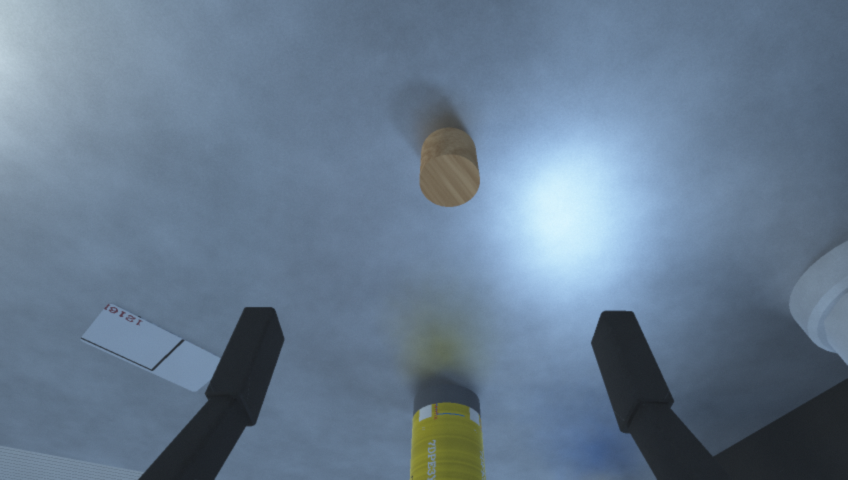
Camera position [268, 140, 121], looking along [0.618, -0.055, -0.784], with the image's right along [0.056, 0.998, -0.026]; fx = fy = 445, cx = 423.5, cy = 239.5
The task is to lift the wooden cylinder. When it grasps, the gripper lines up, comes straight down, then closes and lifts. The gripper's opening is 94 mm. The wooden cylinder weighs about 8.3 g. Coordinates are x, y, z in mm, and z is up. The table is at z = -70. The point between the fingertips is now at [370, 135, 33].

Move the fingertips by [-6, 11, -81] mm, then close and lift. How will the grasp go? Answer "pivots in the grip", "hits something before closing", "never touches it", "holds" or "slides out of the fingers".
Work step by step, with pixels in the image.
Open fingertips: [354, 170] and [572, 170]
Their height above the table: 22 mm
Way in: clear.
The fingers overlap it by 5 mm from their tips.
Width at the pads: 26 mm
Once gripped, the pads press on it head-on.
Weight: about 8.3 g
Center of mass: [449, 166], 3 mm horizontally from the middle of where it's gripped
The pads can hold that.
Answer: holds

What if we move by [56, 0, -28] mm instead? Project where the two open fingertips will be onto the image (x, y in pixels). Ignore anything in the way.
[331, 360] and [552, 363]

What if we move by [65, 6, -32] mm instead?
[350, 364] and [561, 367]

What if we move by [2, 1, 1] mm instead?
[284, 331] and [597, 335]

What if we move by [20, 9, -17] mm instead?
[333, 324] and [598, 327]
